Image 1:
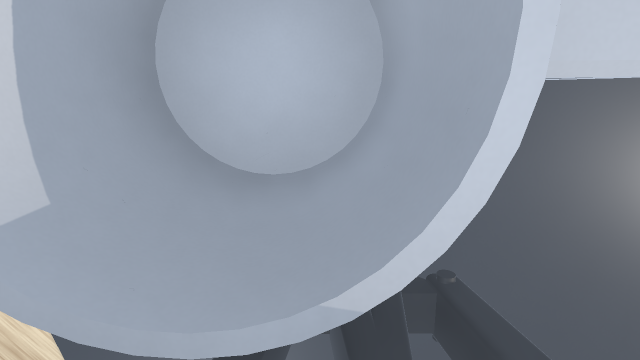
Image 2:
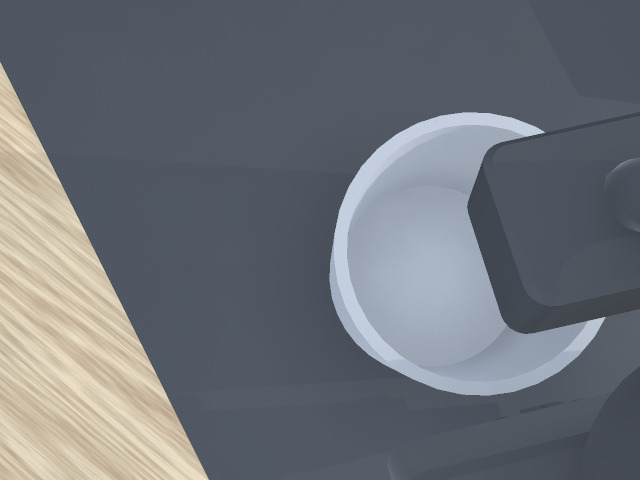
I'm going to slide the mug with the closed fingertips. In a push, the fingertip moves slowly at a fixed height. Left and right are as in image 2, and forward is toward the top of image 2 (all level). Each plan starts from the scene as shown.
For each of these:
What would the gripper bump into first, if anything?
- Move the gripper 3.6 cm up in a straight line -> Nothing
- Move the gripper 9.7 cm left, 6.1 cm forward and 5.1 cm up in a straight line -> The mug
